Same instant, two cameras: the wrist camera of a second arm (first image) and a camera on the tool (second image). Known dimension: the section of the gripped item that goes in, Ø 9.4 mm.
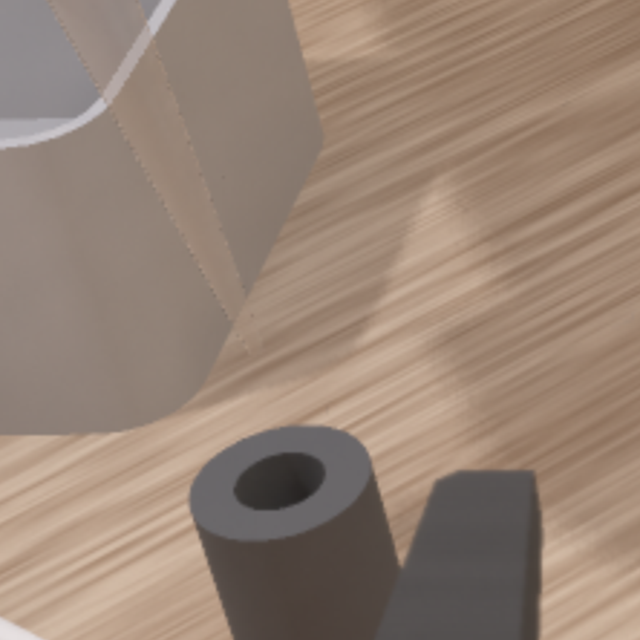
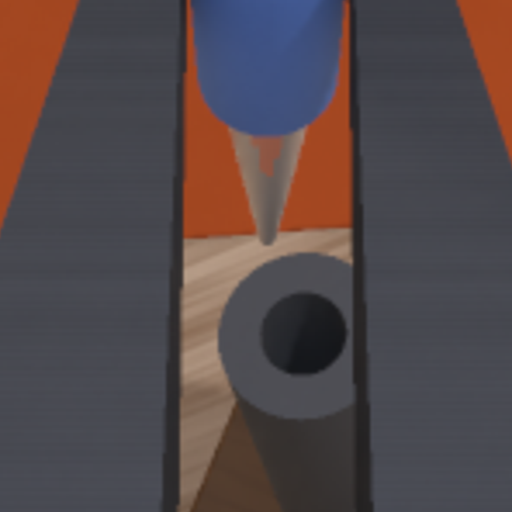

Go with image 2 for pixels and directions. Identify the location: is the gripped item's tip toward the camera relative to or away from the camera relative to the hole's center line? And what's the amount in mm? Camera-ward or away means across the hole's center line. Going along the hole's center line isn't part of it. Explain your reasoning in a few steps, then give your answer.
Image 2: tip at (267,238), hole at (303,333)
Image 1: tip at (256,350), hole at (279,481)
Let g be the gap along the axis, d the offset away from image 2's camera, and s the offset to the right in image 2
s ≈ -0.8 mm
In image 2 it looks 11.2 mm out along the axis: 0.39 g + 0.92 d = 11.2
In image 1 it looks 14.3 mm out along the axis: 0.81 g - 0.56 d - 0.15 s = 14.3
Solving: g = 20.0 mm, d = 3.7 mm
So: away, 3.7 mm
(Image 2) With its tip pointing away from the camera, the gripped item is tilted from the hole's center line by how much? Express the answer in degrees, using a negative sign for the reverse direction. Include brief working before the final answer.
If it were straight, the gripped item would be seen about 26° from end-on
It's seen about 17° from end-on
Its tail end leans 26 - 17 = 9° toward the camera, so its tip points away from the camera
So: 9
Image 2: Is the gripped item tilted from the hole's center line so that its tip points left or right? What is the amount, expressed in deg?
left, 5 degrees
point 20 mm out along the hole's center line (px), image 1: (236,339)
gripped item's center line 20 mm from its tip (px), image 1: (183,192)
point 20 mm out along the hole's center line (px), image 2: (283,265)
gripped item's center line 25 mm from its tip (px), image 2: (267,164)
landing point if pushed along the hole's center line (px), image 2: (288,307)
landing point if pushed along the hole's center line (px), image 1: (299,493)
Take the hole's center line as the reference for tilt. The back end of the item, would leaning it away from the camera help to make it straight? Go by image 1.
No
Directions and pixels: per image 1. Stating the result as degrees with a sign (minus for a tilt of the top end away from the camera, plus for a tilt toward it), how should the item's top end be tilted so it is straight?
+8°
